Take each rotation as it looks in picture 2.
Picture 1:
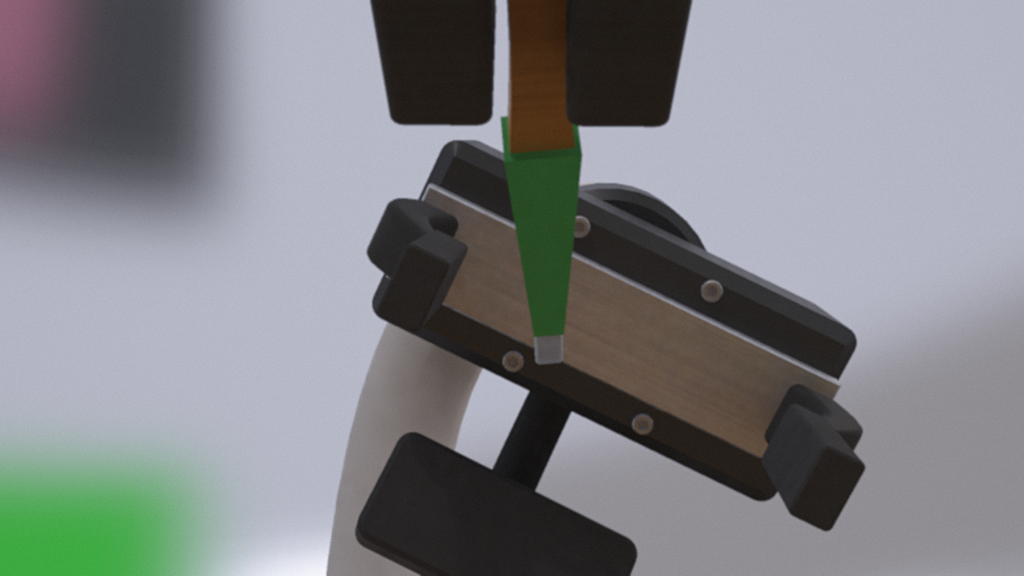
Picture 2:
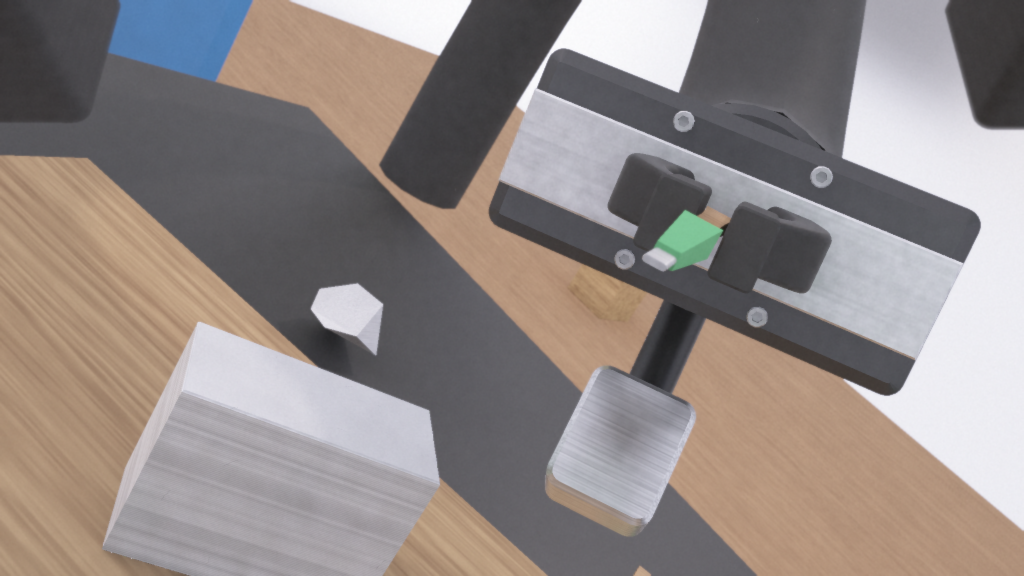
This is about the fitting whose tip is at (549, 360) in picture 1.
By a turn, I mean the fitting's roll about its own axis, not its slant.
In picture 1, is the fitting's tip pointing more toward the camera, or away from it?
away

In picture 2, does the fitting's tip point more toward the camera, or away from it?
toward

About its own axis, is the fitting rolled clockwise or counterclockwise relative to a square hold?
clockwise
